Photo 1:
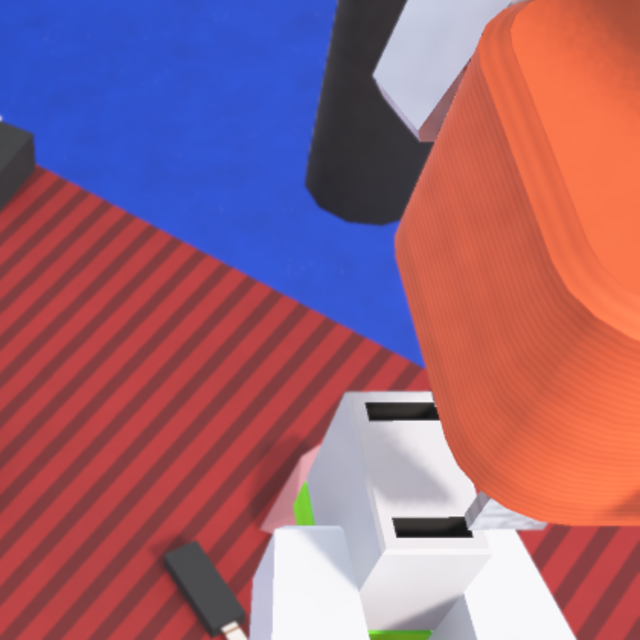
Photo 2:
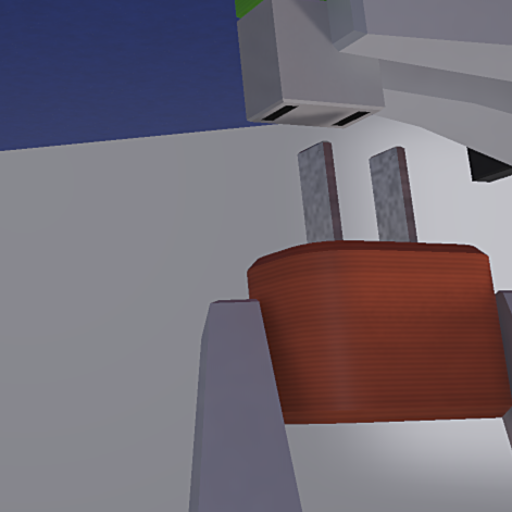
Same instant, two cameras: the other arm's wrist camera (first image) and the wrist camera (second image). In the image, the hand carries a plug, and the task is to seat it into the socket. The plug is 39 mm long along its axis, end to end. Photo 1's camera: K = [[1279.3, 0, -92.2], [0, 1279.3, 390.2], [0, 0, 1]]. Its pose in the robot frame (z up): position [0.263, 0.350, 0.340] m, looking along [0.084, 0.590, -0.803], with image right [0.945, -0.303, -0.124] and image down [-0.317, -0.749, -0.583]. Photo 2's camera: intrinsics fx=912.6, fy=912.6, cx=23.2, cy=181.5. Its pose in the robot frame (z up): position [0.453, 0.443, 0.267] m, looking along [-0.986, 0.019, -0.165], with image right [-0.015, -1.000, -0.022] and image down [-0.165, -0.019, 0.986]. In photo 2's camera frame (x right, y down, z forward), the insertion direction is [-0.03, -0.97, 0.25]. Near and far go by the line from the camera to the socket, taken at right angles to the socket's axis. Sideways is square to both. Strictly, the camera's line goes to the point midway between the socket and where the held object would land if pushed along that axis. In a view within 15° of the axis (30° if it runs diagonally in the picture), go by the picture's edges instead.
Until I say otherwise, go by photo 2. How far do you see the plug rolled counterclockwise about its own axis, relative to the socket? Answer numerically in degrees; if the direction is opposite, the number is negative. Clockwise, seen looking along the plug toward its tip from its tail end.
0
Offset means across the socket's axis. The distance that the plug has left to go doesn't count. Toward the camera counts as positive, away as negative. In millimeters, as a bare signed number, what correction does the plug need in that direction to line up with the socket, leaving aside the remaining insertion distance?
-1
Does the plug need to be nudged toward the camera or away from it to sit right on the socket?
Away from it
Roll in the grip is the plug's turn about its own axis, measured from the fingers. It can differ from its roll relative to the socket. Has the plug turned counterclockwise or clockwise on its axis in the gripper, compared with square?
clockwise
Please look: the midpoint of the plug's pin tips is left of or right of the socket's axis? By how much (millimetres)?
4 mm right
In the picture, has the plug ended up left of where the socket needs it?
No
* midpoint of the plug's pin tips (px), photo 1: (483, 461)
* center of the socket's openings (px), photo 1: (417, 467)
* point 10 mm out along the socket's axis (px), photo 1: (452, 408)
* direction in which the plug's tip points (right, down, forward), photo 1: [0.02, 0.57, 0.82]
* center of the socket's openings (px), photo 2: (315, 116)
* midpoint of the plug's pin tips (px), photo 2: (350, 148)
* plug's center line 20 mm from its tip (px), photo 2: (367, 282)
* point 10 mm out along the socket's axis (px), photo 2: (322, 179)
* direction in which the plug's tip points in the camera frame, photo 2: [-0.03, -0.97, 0.25]
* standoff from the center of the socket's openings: 6 mm
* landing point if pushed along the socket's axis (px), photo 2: (345, 110)
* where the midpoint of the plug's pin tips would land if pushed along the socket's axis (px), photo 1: (460, 495)
